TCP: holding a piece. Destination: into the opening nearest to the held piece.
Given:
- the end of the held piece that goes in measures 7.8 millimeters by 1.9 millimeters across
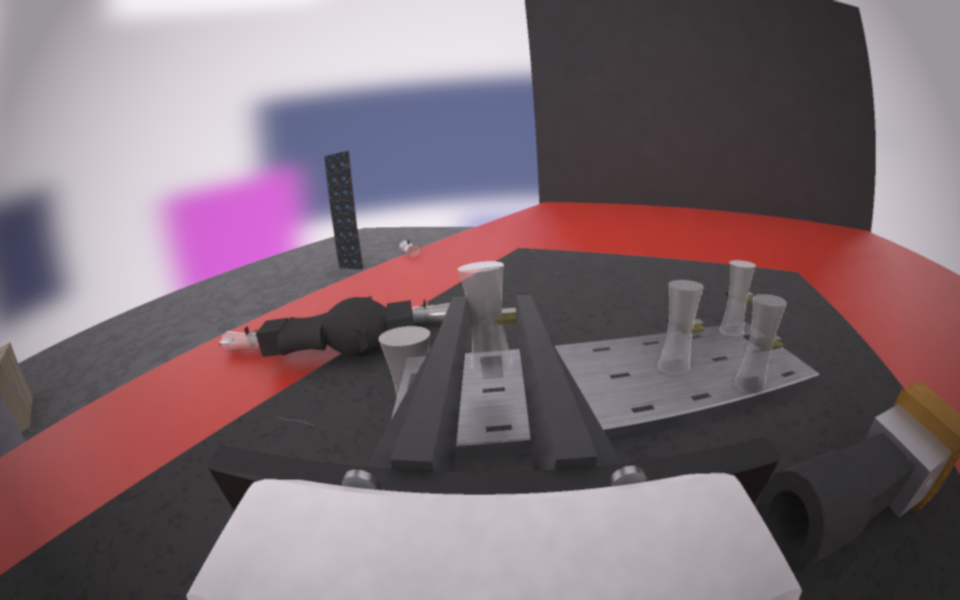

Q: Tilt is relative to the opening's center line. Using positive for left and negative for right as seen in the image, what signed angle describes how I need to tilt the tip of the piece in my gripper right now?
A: 3°
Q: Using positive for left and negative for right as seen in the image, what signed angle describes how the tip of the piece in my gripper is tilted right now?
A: -3°
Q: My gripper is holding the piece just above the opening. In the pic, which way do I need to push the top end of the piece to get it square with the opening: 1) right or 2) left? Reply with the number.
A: 1
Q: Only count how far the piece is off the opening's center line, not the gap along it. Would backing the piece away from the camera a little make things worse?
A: No
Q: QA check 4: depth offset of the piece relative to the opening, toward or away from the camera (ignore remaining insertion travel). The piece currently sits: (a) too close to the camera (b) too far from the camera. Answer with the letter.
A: a
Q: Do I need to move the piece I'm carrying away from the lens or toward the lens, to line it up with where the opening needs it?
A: I need to move it away from the lens.
